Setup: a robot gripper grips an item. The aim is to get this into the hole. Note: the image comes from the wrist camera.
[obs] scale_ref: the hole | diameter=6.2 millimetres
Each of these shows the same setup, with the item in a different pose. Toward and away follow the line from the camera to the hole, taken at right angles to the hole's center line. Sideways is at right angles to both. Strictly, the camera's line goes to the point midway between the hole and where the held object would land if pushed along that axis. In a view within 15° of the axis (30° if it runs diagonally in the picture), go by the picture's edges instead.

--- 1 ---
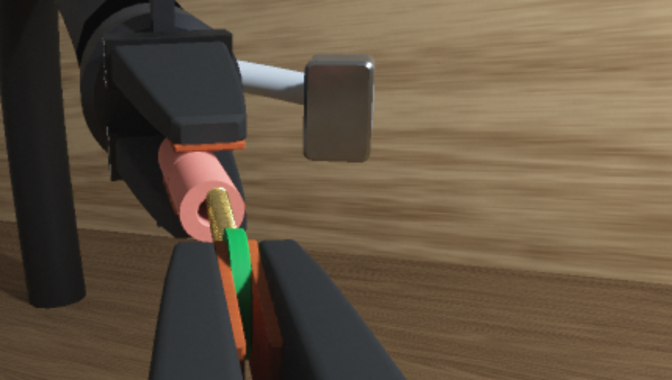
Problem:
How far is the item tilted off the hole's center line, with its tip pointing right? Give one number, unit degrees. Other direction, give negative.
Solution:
7
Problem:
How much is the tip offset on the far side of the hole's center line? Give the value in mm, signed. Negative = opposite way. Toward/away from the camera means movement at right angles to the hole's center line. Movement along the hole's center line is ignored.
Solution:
-4.6
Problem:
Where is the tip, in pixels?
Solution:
(217, 197)
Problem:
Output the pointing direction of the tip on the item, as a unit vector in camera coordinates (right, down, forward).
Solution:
[0.00, -0.39, 0.92]

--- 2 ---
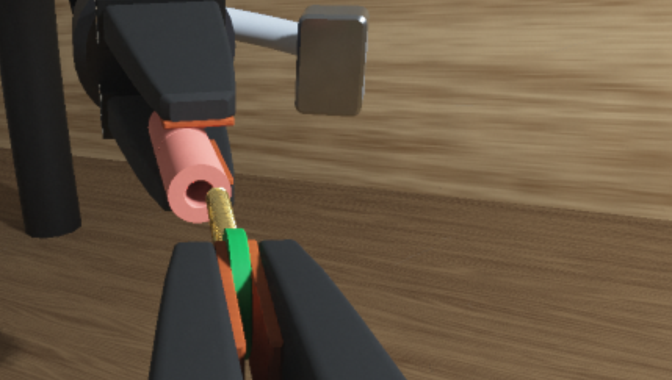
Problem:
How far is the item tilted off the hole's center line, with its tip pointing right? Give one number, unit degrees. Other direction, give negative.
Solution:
5
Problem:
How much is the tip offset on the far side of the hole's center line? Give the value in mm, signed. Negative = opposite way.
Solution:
-2.8
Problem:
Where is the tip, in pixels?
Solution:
(217, 197)
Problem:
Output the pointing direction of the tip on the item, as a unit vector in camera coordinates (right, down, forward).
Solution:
[0.00, -0.39, 0.92]

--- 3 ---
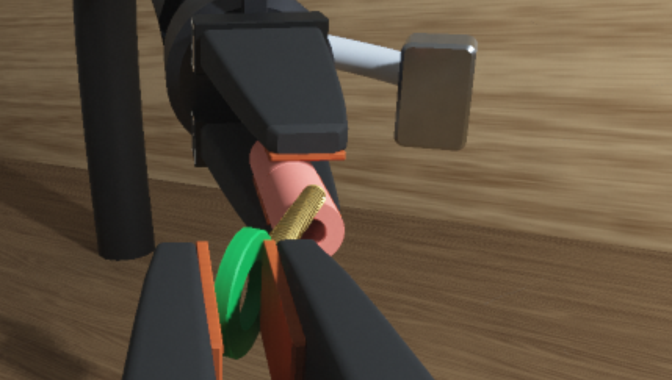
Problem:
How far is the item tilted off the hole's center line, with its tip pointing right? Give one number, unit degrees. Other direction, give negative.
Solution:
27
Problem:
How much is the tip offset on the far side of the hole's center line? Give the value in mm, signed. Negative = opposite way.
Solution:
-8.0
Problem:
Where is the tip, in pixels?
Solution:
(314, 194)
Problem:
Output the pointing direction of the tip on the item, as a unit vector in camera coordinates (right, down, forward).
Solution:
[0.46, -0.40, 0.79]

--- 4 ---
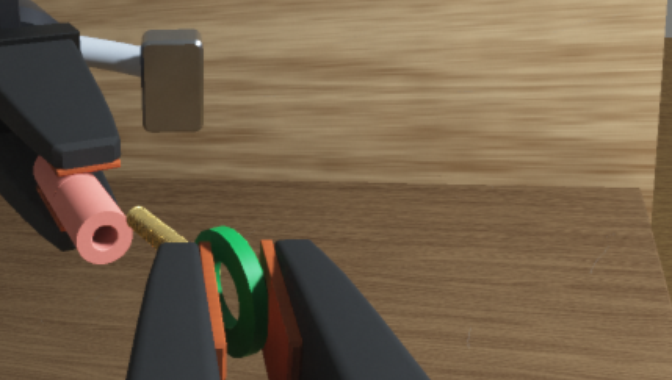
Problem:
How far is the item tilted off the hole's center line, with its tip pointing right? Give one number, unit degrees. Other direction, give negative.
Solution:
-4
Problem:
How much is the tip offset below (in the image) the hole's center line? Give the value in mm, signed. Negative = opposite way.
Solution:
-16.7
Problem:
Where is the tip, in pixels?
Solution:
(136, 217)
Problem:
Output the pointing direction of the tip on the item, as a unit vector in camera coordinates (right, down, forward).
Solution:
[-0.40, -0.27, 0.87]

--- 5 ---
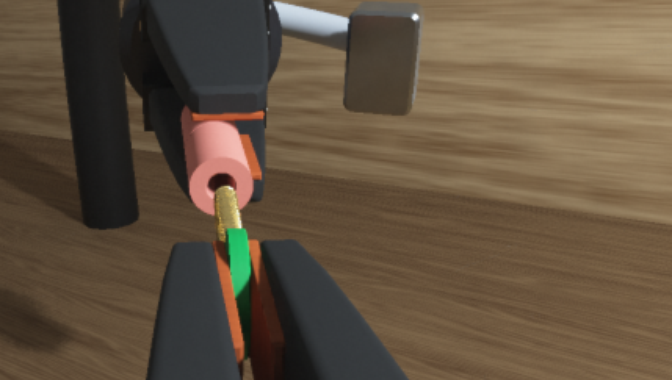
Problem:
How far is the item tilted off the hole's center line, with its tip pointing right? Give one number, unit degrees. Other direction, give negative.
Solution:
2
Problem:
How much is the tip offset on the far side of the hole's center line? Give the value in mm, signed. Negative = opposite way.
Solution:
-2.4
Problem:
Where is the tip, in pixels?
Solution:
(225, 196)
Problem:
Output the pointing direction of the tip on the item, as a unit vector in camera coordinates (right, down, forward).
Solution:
[0.04, -0.39, 0.92]

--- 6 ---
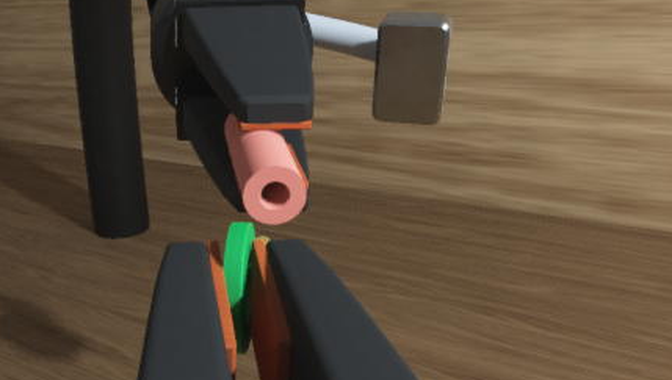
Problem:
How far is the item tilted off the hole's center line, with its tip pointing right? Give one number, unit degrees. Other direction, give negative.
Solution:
7
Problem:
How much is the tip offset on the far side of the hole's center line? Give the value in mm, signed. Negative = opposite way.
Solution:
4.3
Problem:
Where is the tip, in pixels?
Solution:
(262, 247)
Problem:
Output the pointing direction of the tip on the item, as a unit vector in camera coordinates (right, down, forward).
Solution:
[0.23, -0.09, 0.97]

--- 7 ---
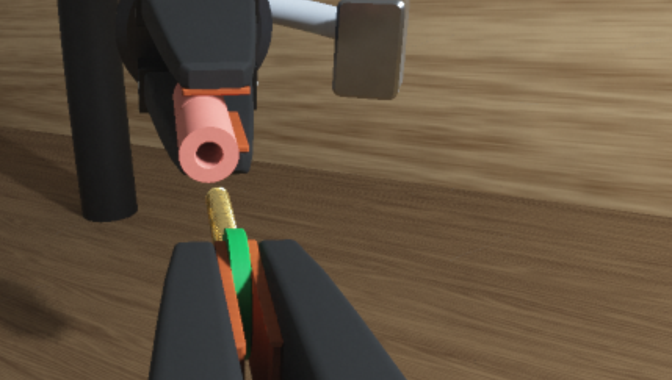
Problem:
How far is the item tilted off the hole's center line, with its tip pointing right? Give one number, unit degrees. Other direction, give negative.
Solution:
0
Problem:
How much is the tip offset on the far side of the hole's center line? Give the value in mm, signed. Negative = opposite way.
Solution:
0.0
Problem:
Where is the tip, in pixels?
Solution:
(217, 197)
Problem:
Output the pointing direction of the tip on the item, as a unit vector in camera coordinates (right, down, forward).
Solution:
[0.00, -0.39, 0.92]

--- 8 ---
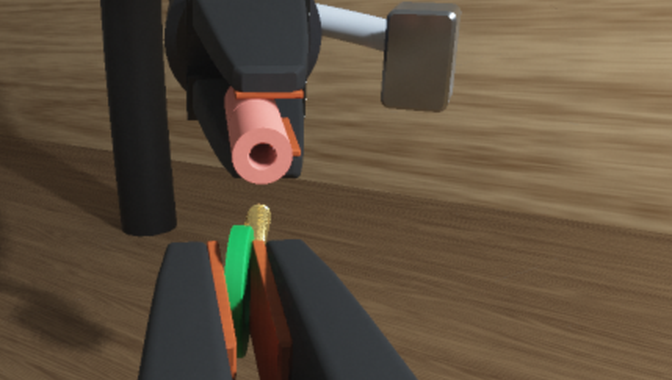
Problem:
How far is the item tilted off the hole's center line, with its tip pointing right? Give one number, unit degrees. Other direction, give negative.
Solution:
8
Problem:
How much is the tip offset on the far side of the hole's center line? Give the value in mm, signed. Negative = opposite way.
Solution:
2.9
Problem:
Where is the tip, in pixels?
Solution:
(259, 215)
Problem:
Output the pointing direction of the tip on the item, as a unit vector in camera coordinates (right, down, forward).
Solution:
[0.21, -0.28, 0.94]
